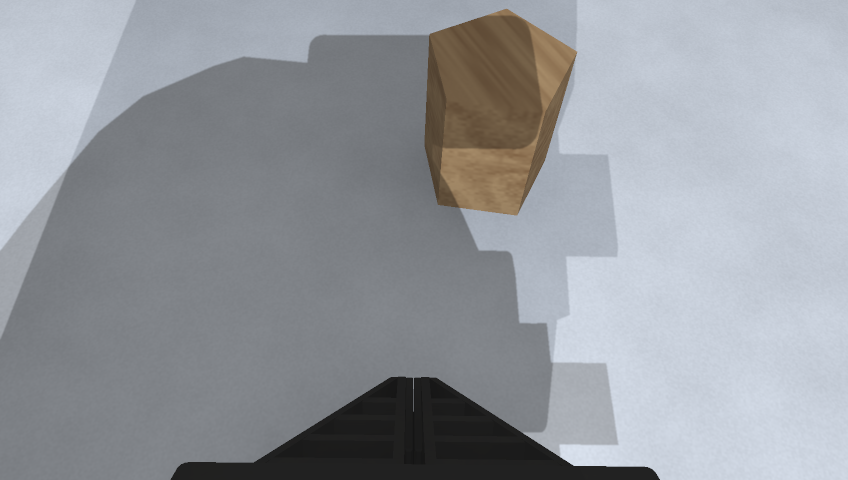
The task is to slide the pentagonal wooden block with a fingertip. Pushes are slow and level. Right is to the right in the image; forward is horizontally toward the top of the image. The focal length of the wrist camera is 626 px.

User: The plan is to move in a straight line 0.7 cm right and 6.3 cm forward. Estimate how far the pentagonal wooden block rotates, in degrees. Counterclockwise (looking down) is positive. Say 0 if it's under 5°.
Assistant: -14

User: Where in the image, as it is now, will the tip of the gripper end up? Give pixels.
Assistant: [440, 164]

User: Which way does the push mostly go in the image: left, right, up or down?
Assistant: up

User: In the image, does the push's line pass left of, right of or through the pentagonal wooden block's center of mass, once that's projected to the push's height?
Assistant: Left of it
